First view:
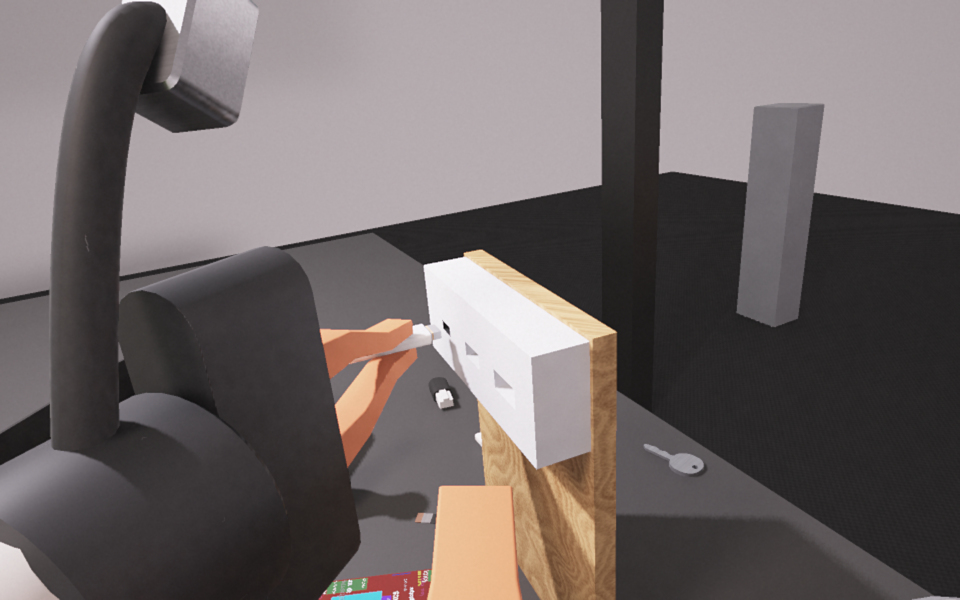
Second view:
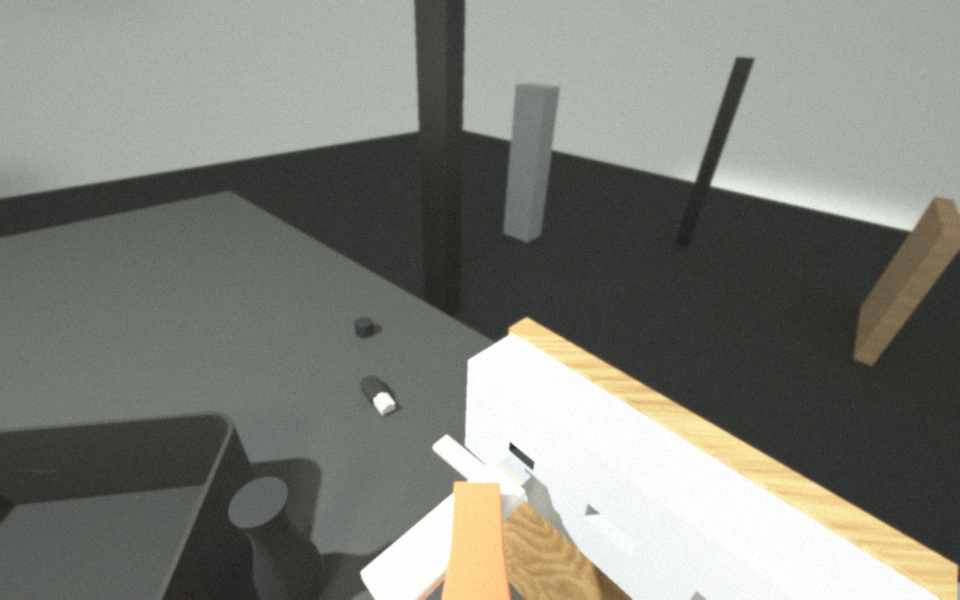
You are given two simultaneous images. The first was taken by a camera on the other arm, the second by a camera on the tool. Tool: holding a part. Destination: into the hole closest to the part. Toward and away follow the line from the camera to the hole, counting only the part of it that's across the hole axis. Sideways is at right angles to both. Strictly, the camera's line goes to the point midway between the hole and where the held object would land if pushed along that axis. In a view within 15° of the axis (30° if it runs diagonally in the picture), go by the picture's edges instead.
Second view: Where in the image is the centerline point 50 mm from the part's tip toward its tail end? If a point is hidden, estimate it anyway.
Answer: (391, 586)
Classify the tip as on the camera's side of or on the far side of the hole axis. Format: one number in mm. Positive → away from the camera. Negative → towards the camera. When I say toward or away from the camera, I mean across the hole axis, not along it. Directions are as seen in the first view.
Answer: -3.4
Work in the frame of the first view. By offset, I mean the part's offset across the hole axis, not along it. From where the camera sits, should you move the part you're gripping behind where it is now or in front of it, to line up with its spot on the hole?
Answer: Behind
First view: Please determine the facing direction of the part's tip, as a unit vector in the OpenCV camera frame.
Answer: [0.92, -0.21, 0.33]
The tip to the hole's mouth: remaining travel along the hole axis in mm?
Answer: 5.2 mm
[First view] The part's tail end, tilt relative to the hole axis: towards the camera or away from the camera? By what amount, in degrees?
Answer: 0°
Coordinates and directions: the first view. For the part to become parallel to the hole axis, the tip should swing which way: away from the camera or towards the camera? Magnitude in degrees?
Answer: 0°
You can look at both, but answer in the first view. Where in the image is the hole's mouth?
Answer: (446, 328)
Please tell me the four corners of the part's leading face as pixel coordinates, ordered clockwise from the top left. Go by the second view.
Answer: (508, 456), (530, 475), (529, 482), (507, 463)
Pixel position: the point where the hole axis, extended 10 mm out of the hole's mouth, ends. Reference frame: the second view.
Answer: (501, 473)
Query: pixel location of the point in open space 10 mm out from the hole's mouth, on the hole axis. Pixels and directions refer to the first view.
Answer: (427, 332)
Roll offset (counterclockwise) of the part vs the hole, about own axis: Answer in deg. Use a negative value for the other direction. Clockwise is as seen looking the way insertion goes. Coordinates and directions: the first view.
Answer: +1
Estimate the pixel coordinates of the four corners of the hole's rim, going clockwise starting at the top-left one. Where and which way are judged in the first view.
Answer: (442, 319), (449, 327), (450, 337), (443, 328)
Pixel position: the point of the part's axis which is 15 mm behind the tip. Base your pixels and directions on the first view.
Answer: (408, 338)
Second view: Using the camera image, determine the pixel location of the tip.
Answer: (518, 469)
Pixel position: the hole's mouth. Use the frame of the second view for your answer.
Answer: (521, 455)
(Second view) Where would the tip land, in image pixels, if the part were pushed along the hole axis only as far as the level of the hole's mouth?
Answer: (528, 460)
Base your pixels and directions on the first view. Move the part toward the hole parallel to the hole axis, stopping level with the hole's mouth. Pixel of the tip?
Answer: (448, 328)
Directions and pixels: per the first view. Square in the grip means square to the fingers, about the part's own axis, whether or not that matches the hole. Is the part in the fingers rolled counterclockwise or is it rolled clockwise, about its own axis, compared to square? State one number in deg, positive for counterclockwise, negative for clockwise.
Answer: -2
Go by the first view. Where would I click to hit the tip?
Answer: (438, 331)
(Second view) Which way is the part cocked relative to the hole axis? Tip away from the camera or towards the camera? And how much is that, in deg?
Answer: 0°
